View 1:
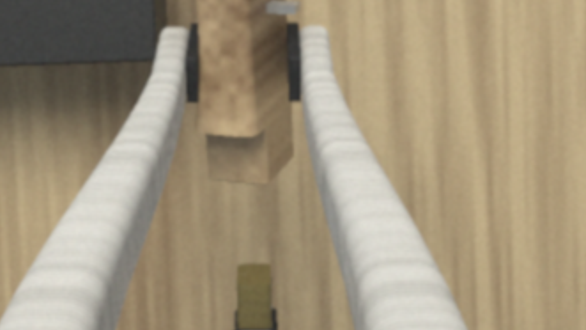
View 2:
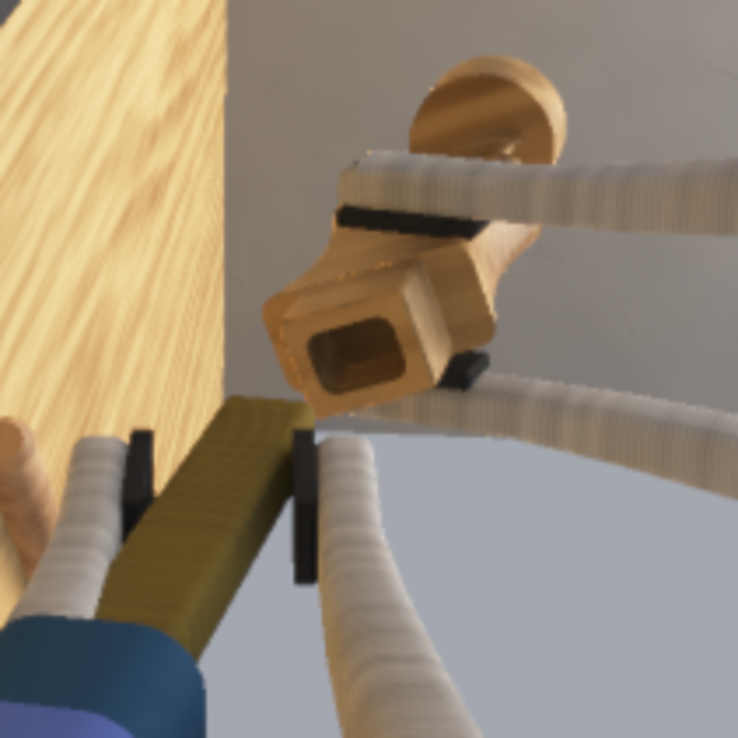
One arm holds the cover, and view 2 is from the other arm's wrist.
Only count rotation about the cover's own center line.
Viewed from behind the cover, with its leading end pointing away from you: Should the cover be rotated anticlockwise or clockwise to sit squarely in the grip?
anticlockwise
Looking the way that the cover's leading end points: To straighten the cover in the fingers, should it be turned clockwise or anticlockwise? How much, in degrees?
anticlockwise, 21 deg
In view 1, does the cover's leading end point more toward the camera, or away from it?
away
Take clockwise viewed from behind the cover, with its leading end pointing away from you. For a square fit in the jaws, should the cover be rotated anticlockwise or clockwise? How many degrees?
anticlockwise, 21 deg
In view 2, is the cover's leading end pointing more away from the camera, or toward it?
toward
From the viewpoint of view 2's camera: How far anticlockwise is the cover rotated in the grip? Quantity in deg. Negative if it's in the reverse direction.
21
